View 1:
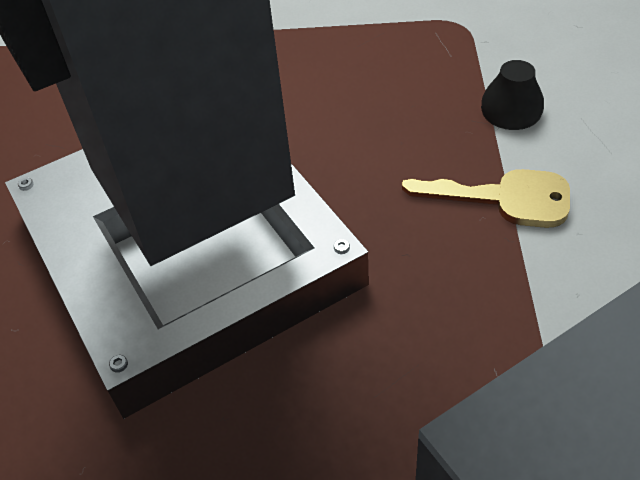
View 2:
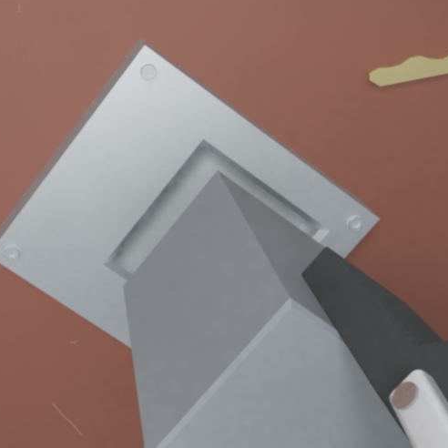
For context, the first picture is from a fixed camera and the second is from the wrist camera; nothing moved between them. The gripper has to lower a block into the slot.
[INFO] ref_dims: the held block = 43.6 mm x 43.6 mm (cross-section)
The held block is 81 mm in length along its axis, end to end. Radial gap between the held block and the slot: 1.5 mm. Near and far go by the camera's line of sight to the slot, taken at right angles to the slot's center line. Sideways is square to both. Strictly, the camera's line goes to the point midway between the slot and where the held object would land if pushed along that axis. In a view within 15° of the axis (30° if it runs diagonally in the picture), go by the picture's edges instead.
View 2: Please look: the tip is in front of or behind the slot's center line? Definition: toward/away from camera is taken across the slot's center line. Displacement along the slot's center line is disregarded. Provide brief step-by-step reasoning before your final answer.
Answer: View 2: tip at [228, 269], slot at [215, 247]
View 1: tip at [191, 184], slot at [200, 231]
Let g be the gap along the axis, d the offset away from view 2's camera, and s the offset to the right in view 2
s ≈ 0.8 mm
In view 2 it looks 7.1 mm out along the axis: 0.42 g + 0.91 d = 7.1
In view 1 it looks 13.7 mm out along the axis: 0.67 g - 0.71 d - 0.2 s = 13.7
Solving: g = 19.4 mm, d = -1.2 mm
Final answer: In front

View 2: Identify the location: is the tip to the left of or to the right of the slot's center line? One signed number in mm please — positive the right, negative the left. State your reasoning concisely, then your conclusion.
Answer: Tip at [228, 269], slot at [215, 247]
Gap along the axis ≈ 19.3 mm
Pushed straight in, it lands at [216, 243]
Its miss has a component of 2.5 px to the right
Scale that way ≈ 3.22 px/mm
Offset = 2.5 / 3.22 = 0.8 mm
Final answer: 0.8
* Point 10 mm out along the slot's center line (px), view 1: [194, 209]
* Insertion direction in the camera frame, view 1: [0.06, 0.64, 0.76]
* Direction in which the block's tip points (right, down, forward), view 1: [0.06, 0.64, 0.76]
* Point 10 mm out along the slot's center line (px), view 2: [221, 260]
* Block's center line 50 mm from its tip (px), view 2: [267, 358]
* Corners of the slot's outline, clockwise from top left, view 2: [204, 147], [321, 231], [226, 339], [111, 262]
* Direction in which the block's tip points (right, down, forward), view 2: [0.00, -0.32, 0.95]
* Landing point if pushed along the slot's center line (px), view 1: [203, 228]
